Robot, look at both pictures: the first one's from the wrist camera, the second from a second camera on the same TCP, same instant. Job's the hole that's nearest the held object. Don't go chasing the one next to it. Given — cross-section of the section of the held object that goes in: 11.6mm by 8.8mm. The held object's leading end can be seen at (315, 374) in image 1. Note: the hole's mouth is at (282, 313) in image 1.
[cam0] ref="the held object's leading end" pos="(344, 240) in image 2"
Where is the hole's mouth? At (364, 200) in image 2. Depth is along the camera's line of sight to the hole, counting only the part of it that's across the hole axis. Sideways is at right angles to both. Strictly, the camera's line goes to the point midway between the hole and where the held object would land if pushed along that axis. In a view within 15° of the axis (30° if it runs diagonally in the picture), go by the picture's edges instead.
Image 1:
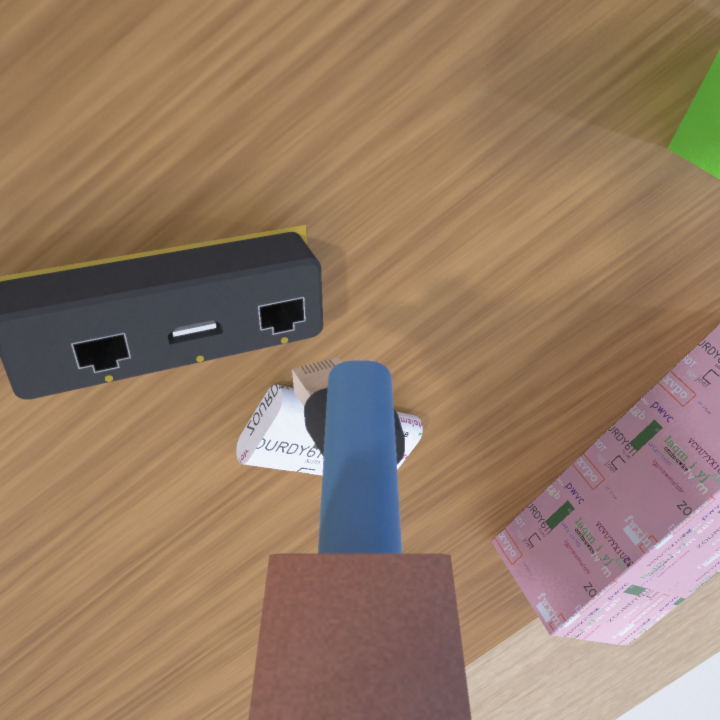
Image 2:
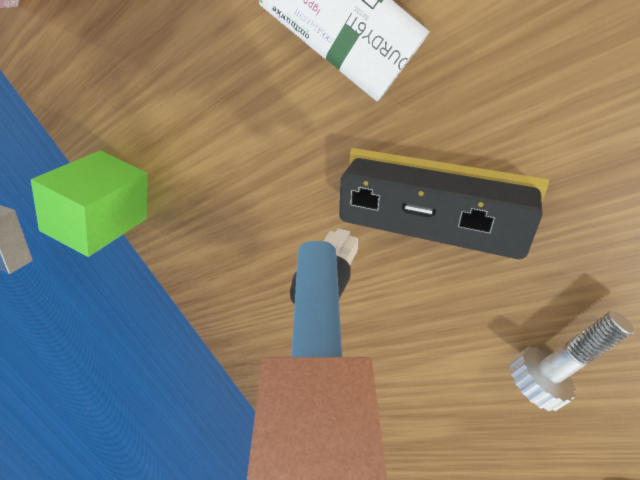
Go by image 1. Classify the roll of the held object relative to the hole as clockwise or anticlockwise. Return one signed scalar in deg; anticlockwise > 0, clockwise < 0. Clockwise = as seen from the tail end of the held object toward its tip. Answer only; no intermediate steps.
0
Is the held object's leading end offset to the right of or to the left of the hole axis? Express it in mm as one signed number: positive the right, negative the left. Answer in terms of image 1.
-0.1
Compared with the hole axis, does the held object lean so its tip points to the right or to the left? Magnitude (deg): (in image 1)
Left, 4°
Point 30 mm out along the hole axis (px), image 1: (317, 376)
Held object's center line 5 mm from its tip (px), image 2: (339, 248)
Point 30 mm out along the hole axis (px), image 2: (343, 237)
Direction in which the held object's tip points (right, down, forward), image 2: [0.40, -0.61, 0.68]
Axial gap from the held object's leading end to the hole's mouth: 30.2 mm
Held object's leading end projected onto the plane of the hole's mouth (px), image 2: (365, 202)
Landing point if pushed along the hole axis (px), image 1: (279, 310)
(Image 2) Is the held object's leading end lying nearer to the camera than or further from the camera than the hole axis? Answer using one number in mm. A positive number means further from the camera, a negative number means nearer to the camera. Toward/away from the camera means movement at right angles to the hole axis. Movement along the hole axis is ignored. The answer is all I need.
0.8
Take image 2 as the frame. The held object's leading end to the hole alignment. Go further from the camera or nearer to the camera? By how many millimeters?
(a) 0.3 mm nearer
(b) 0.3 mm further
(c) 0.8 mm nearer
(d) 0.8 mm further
c
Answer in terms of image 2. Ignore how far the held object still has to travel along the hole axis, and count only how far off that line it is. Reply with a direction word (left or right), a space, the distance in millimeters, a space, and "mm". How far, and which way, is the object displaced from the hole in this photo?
right 0.9 mm
